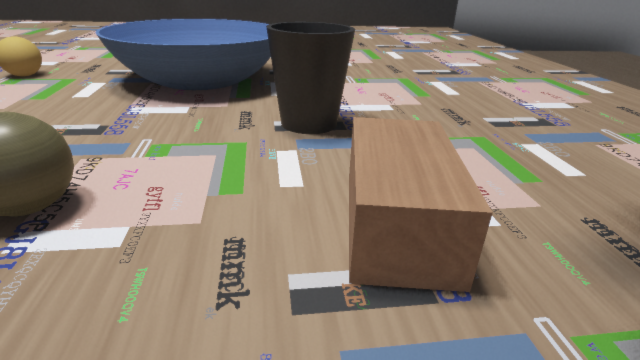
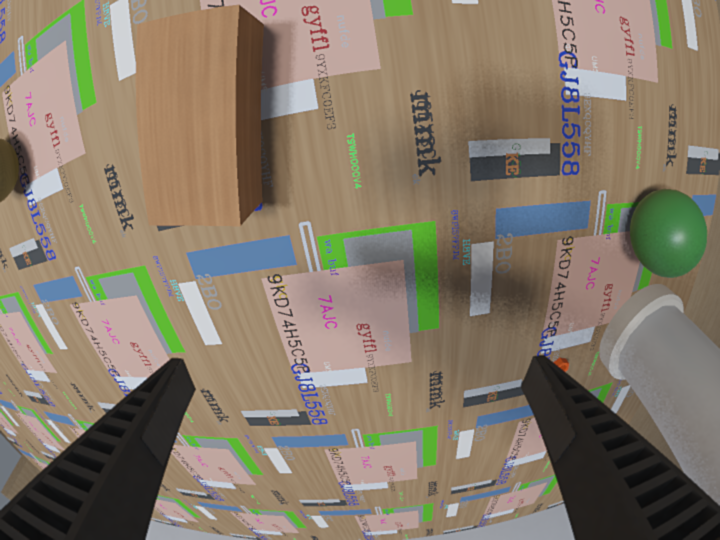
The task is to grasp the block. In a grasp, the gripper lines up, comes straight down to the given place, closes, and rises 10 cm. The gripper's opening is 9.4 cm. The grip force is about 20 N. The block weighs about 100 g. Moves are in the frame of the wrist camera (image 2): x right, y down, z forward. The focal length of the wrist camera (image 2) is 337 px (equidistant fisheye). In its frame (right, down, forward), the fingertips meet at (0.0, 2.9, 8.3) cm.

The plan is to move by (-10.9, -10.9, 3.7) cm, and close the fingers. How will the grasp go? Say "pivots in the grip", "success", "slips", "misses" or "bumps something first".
bumps something first

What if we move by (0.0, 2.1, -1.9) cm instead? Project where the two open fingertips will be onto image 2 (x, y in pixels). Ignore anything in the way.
(168, 471) and (547, 468)

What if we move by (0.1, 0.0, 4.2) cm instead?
(241, 344) and (480, 342)

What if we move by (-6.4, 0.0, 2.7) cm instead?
(95, 338) and (307, 354)

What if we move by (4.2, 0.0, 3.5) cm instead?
(344, 351) and (573, 338)

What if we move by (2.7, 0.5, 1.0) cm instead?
(291, 387) and (578, 369)

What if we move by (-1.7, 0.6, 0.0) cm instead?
(146, 386) and (470, 397)

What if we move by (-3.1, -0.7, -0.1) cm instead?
(106, 341) and (423, 354)

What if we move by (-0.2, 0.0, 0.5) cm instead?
(192, 369) and (514, 368)
